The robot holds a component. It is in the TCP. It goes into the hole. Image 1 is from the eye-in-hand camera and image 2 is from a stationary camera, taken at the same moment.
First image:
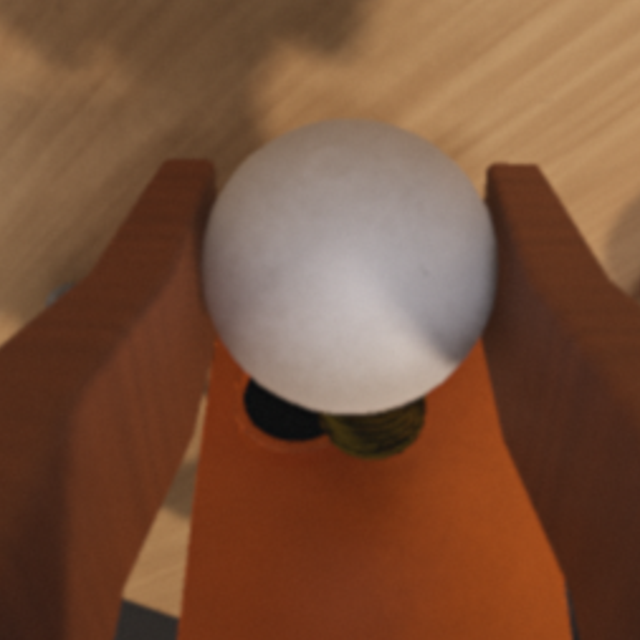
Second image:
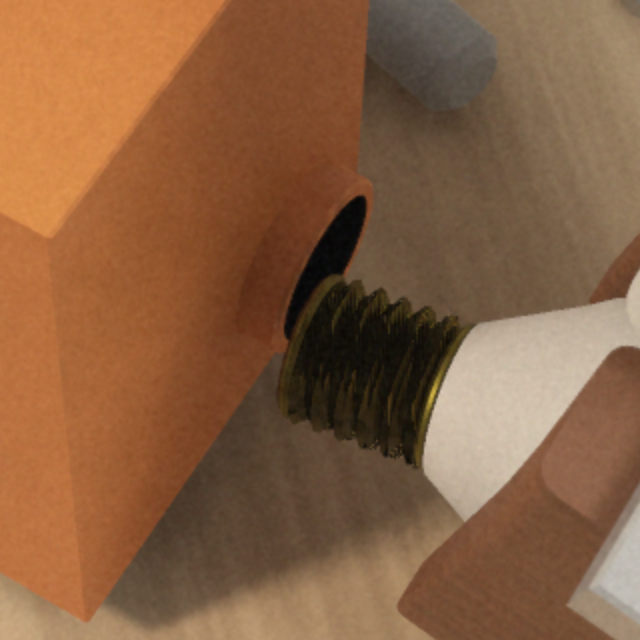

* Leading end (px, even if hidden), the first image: x=373, y=414
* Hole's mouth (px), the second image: x=325, y=267
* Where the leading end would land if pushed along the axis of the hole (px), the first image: x=372, y=431
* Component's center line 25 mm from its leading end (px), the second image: x=527, y=426

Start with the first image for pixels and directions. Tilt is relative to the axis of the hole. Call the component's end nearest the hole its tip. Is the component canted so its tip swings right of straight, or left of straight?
Right

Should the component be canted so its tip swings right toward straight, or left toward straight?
Left
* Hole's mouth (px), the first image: x=296, y=396
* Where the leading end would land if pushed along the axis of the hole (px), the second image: x=267, y=323
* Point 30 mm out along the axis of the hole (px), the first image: x=288, y=274
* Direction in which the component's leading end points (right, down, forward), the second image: [-0.89, -0.31, 0.34]
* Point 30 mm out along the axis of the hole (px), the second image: x=566, y=394

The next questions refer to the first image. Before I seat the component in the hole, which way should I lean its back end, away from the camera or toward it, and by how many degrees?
Away from the camera, by 5.1 degrees.

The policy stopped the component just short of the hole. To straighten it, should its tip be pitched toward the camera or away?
Its tip should be pitched toward the camera.
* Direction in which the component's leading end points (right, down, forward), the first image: [0.08, 0.66, 0.75]
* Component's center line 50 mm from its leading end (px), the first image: x=339, y=198

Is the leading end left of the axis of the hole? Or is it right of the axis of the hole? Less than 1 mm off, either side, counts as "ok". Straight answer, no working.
Right

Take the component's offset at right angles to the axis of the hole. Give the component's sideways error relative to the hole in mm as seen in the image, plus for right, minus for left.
+12.4 mm

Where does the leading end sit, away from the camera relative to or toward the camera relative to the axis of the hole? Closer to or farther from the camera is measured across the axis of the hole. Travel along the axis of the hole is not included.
Toward
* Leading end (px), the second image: x=307, y=344

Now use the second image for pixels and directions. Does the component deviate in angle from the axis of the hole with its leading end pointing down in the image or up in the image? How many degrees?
Down, 7.8 degrees

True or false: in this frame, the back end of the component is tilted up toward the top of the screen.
True

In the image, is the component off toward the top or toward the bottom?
Bottom
